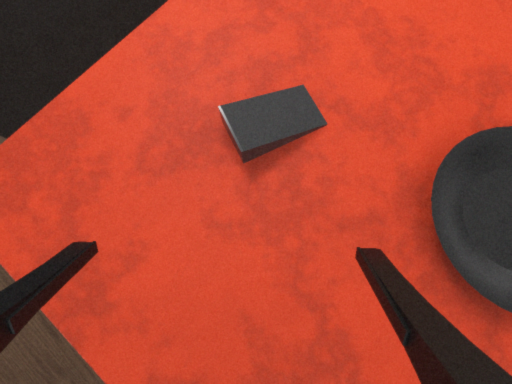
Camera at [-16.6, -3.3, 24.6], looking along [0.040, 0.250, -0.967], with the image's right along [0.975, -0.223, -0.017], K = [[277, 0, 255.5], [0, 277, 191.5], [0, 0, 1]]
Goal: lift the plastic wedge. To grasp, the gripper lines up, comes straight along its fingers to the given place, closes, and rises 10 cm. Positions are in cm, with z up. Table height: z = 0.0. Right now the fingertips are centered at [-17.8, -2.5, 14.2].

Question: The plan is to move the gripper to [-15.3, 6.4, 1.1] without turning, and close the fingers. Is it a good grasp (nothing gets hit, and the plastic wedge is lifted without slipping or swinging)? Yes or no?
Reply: No

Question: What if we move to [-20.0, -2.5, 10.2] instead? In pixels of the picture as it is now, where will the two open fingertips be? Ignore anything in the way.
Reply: [99, 261] and [286, 265]

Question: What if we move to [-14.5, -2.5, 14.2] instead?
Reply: [183, 226] and [440, 231]

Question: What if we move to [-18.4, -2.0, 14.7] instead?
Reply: [73, 237] and [341, 243]

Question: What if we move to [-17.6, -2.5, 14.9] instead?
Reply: [90, 244] and [366, 250]

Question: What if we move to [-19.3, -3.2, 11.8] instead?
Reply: [96, 273] and [309, 278]

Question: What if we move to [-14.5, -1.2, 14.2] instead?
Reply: [181, 195] and [430, 199]

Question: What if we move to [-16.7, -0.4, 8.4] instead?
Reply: [169, 214] and [329, 217]
